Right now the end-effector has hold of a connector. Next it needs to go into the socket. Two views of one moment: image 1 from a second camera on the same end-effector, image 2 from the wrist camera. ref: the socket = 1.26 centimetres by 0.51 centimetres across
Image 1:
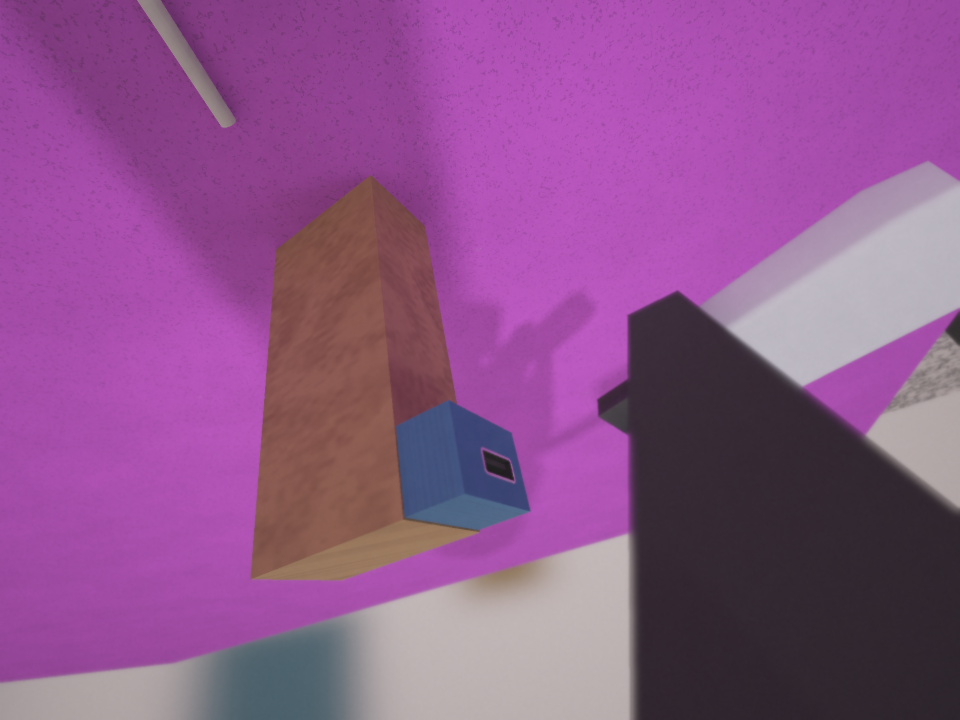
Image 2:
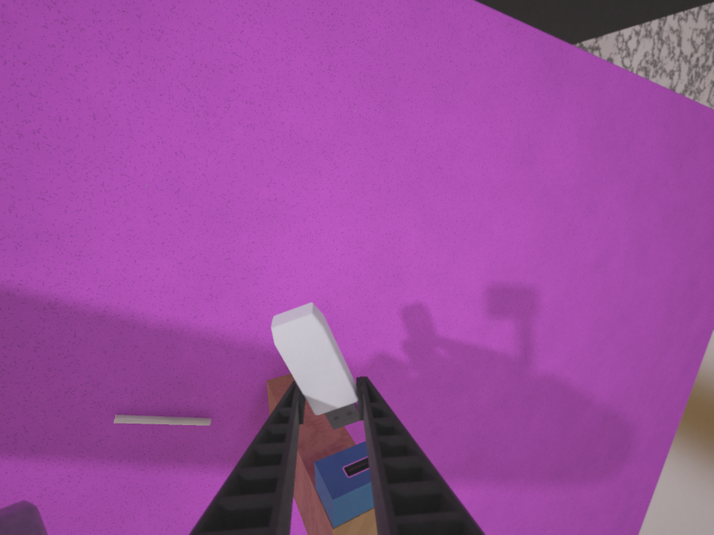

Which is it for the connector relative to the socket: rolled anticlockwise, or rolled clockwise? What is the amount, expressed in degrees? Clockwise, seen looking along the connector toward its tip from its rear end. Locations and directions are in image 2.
clockwise, 23°

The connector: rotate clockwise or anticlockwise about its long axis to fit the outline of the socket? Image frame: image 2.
anticlockwise

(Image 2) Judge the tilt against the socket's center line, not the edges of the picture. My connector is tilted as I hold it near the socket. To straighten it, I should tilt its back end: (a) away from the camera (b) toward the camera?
a

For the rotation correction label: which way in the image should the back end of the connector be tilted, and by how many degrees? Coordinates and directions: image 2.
Right, 19°

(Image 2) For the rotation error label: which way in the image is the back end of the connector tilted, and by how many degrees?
Left, 19°

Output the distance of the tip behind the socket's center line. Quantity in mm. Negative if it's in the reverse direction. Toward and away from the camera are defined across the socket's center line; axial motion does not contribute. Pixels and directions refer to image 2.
-6.8

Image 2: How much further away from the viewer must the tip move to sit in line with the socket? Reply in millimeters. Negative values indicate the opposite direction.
6.8

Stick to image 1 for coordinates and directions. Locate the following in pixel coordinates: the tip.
(620, 422)

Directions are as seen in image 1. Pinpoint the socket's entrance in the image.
(498, 465)

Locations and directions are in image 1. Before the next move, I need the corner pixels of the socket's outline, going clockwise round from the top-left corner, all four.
(481, 449), (509, 461), (514, 481), (486, 471)

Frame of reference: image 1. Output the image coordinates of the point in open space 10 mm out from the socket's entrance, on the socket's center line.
(536, 450)

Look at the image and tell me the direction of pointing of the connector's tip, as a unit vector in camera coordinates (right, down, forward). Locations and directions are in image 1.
[-0.57, 0.54, 0.62]

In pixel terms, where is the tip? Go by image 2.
(347, 420)

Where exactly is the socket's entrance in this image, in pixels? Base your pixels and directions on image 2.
(358, 466)

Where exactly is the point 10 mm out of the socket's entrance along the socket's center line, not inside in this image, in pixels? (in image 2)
(358, 448)

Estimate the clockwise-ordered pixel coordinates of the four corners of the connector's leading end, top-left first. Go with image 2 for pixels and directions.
(332, 421), (360, 411), (362, 420), (333, 430)

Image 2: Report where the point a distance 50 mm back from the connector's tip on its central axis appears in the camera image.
(296, 322)

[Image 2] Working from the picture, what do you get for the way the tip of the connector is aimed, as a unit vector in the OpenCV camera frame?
[0.33, 0.85, 0.42]

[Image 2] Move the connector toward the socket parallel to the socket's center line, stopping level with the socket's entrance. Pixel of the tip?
(348, 480)

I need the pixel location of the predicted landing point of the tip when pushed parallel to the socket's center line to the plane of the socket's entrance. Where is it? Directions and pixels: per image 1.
(485, 476)

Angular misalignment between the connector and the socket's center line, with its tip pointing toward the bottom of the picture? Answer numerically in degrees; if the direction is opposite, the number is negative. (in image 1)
8

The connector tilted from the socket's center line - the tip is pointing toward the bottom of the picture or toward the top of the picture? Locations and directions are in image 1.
down
